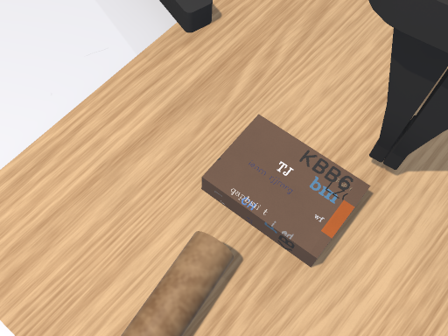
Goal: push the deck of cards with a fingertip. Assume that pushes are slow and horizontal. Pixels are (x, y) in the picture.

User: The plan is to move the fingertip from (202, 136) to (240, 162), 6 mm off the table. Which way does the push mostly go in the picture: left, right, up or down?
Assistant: right

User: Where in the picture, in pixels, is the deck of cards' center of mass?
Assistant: (283, 187)

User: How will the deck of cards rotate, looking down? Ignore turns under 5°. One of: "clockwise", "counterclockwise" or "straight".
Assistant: straight
